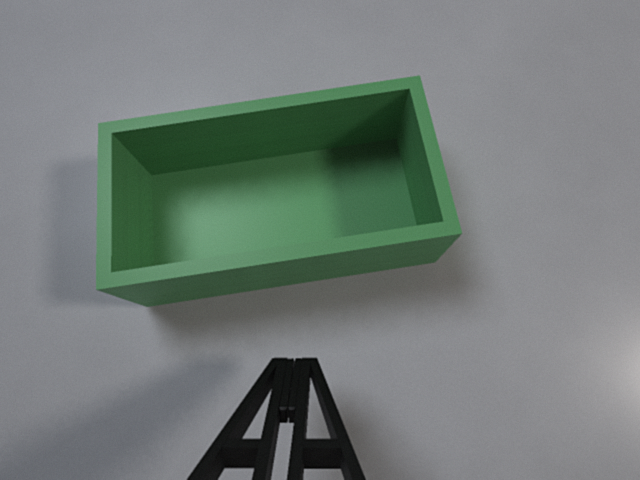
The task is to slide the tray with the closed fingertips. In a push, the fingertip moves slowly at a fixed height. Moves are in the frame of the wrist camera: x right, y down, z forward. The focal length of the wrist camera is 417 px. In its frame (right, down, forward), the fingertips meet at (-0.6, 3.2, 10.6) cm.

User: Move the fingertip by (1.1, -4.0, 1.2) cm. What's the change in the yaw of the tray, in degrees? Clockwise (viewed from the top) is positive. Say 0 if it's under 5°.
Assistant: -17

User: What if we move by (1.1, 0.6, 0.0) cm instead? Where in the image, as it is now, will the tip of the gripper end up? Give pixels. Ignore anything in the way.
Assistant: (338, 390)
